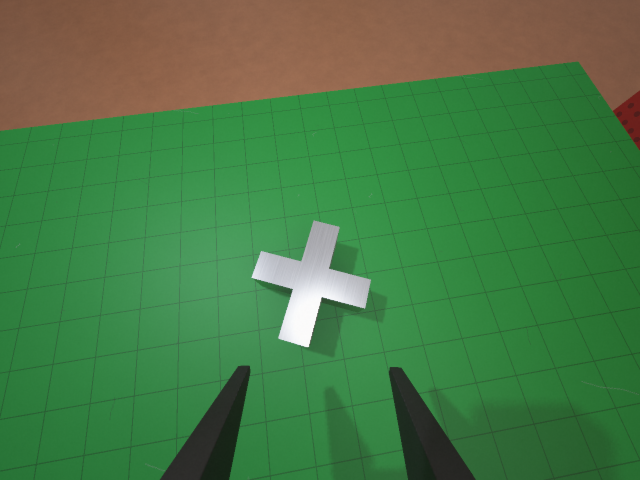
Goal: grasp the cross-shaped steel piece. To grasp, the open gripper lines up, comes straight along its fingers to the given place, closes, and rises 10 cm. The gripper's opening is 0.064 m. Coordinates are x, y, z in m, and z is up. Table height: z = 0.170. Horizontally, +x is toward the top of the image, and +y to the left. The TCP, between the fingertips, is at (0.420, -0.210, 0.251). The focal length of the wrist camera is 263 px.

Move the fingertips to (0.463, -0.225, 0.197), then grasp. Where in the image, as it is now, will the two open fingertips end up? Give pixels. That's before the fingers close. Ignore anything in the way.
(296, 292) and (387, 293)

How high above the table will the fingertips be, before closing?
0.027 m

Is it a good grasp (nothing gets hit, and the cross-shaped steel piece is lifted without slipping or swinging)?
No

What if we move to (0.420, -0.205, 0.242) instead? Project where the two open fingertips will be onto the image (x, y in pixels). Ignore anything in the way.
(245, 366) and (375, 367)

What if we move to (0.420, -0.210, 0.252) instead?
(249, 368) and (389, 370)
